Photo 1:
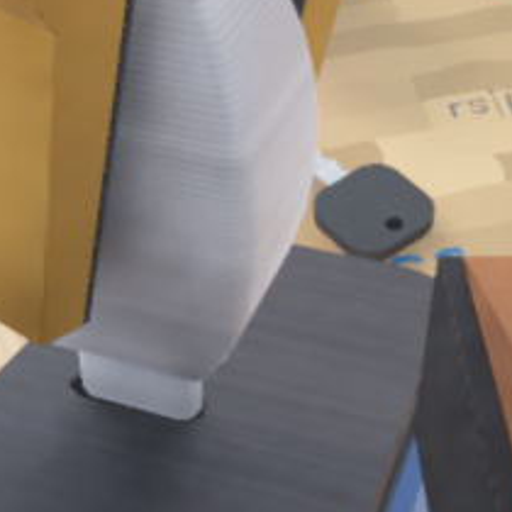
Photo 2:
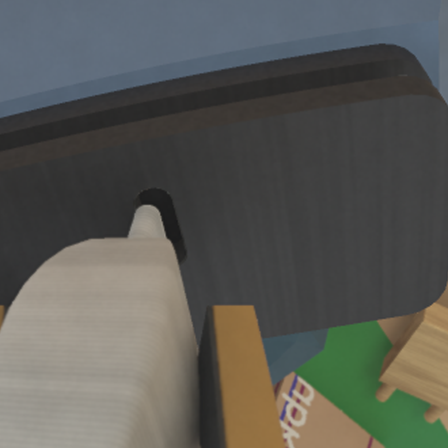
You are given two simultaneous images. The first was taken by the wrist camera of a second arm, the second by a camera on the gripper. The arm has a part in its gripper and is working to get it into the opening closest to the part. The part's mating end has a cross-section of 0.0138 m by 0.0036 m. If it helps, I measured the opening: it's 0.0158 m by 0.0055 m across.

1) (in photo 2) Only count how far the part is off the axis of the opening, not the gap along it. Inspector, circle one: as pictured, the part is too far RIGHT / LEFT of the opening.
Left
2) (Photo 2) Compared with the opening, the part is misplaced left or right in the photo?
Left
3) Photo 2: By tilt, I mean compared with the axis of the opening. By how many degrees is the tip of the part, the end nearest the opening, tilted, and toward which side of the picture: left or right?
11.4° to the right
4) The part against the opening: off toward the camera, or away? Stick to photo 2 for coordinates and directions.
away
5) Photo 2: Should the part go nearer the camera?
Yes
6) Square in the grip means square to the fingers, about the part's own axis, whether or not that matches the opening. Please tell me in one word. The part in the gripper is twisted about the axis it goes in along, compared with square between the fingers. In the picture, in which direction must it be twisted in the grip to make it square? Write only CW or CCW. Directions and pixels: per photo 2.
CW
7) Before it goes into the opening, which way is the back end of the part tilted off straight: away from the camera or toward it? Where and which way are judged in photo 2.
The back end is tilted 2.6° away from the camera.
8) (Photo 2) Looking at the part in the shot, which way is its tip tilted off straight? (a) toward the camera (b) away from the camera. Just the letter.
a
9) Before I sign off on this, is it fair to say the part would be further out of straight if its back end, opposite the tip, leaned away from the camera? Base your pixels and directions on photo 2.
Yes
